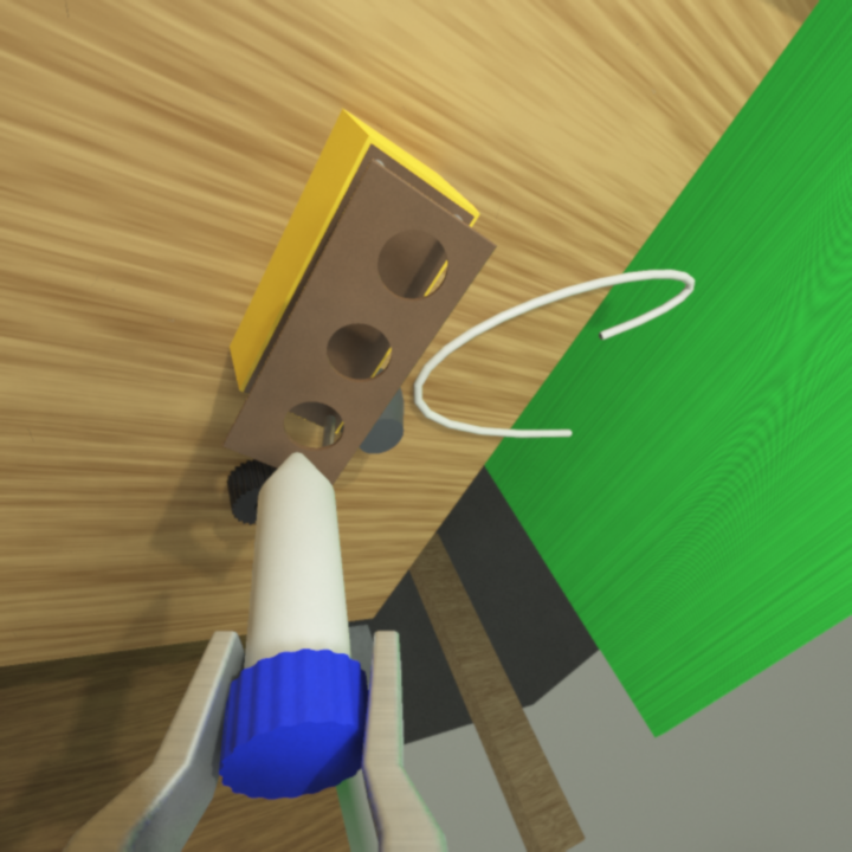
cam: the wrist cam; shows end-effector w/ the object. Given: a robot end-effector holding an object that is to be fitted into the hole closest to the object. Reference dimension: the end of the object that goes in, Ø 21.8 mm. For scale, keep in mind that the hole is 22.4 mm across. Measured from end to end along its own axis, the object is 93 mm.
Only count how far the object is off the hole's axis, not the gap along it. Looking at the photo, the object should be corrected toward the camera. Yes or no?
No
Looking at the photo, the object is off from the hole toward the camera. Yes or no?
Yes
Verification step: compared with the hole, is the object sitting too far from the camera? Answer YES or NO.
NO
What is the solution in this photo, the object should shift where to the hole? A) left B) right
B
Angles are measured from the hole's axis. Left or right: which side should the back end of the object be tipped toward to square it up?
Left
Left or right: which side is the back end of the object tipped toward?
Right
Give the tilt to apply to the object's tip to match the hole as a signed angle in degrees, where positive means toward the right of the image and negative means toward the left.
+6°
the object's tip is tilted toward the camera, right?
no
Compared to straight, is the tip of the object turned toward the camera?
No
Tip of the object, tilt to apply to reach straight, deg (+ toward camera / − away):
2°
